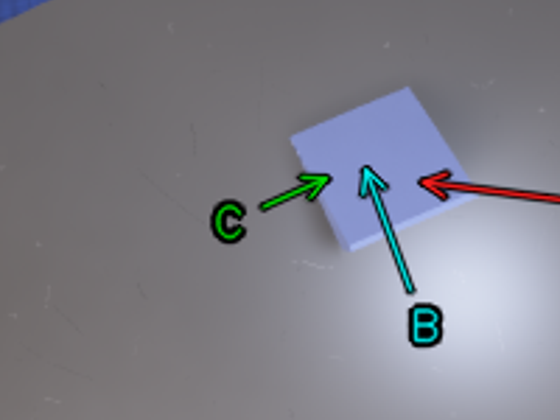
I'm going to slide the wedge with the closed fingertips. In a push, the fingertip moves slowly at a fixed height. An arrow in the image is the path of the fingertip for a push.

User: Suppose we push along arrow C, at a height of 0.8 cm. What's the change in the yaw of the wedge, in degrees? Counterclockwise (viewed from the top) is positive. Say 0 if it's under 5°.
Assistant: -9
